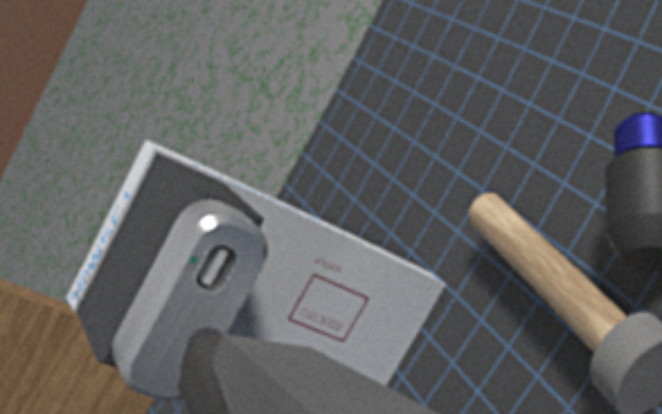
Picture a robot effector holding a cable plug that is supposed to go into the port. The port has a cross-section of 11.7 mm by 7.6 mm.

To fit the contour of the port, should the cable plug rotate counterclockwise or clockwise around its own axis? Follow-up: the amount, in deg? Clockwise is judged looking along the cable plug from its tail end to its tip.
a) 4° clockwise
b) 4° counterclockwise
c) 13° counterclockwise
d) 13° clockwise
d
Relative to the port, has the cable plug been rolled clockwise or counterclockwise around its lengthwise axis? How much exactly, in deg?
13° counterclockwise
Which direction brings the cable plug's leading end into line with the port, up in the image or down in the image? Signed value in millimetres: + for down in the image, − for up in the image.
-0.2
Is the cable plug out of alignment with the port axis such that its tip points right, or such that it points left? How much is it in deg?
0°
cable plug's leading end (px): (201, 353)
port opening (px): (216, 268)
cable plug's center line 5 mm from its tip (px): (209, 366)
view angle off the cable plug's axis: 34°
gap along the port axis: 40.2 mm
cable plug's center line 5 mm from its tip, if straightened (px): (209, 366)
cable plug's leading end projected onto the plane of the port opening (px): (148, 272)
